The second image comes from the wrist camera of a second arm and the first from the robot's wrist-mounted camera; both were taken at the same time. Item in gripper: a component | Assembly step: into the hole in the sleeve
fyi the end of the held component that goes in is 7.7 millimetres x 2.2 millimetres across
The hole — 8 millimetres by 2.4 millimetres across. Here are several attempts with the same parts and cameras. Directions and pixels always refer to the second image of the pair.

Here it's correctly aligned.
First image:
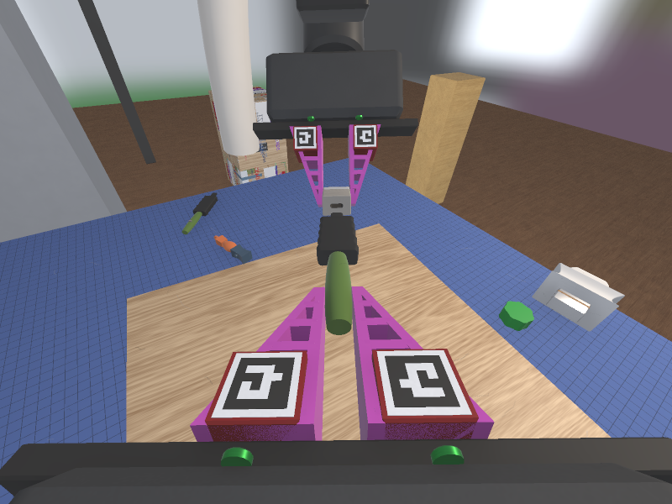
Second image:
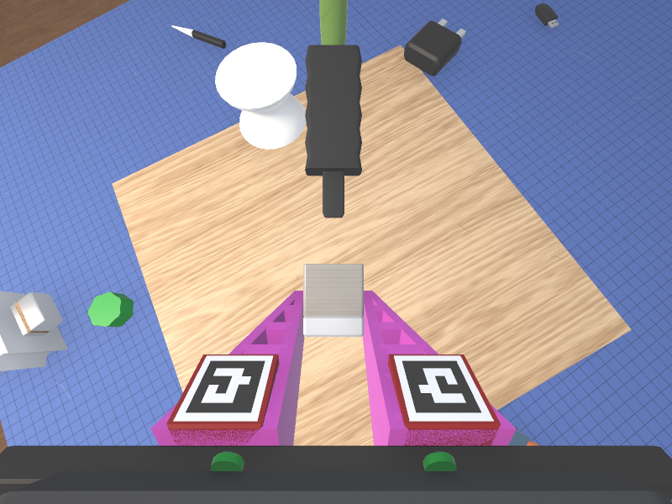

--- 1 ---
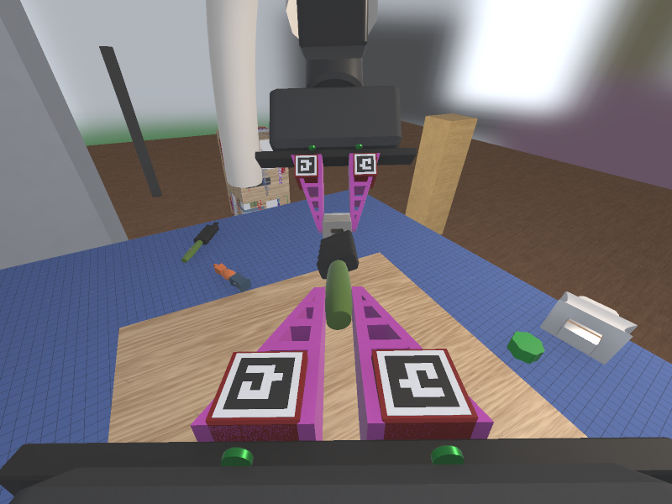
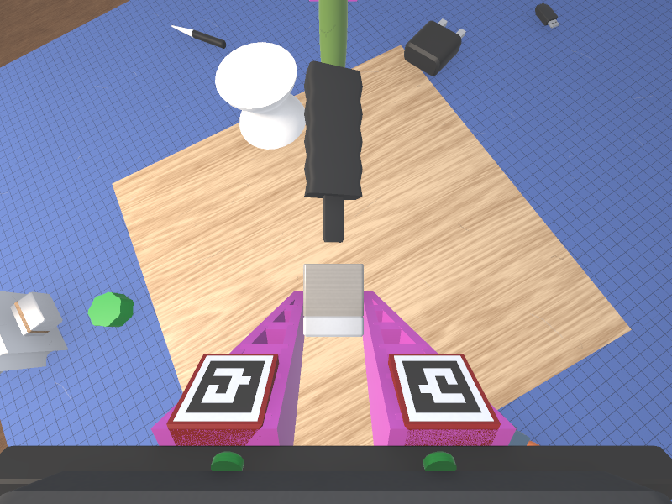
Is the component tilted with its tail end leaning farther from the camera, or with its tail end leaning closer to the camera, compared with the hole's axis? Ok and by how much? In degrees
Closer, 3°

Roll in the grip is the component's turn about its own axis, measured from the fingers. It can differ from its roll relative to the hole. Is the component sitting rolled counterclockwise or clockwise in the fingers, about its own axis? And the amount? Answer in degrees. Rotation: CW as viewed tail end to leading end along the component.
Counterclockwise, 18°

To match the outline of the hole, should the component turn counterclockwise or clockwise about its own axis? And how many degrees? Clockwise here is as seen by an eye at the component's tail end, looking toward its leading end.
Clockwise, 18°

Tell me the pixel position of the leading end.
(333, 242)

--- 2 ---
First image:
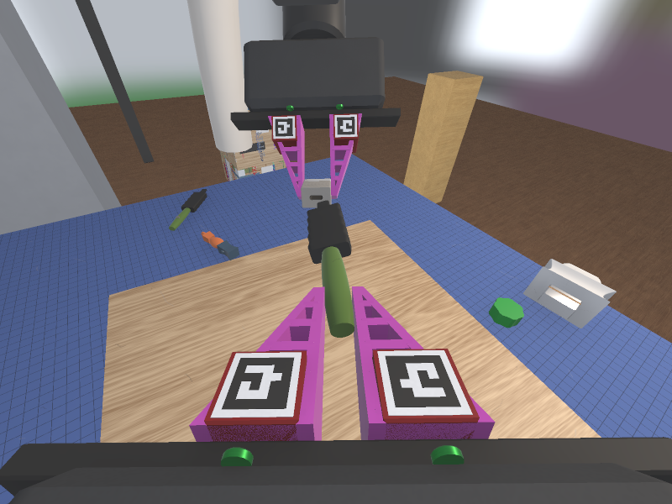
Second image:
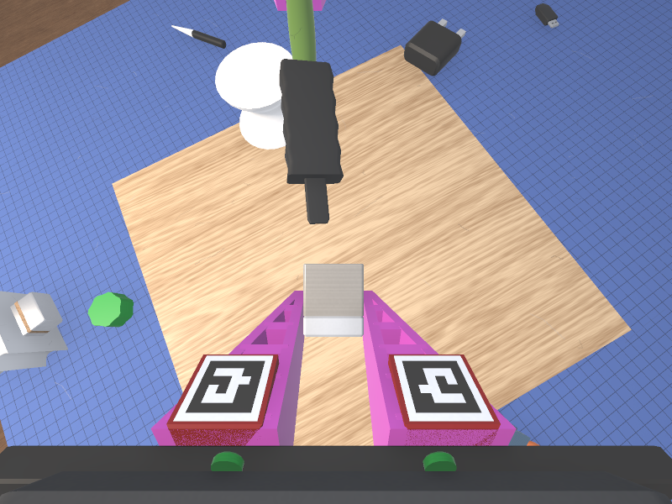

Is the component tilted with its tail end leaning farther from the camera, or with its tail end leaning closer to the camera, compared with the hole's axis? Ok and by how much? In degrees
Farther, 5°

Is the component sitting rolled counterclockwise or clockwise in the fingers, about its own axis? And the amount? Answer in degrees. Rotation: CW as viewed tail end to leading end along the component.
Counterclockwise, 12°

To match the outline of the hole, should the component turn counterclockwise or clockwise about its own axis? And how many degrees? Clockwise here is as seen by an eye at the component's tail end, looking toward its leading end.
Clockwise, 12°

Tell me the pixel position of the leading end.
(318, 223)
